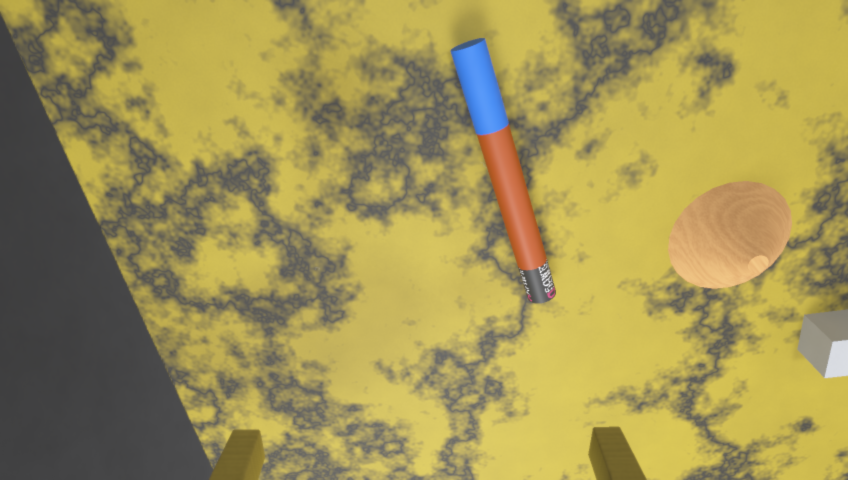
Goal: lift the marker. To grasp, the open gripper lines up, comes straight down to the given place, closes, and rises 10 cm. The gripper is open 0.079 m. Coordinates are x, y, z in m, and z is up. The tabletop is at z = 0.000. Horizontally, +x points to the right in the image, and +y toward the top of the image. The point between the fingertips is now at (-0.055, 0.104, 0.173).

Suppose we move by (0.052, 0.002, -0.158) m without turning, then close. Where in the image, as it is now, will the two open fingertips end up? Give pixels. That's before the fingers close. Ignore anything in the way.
(449, 190) and (610, 188)

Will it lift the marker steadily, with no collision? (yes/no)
no
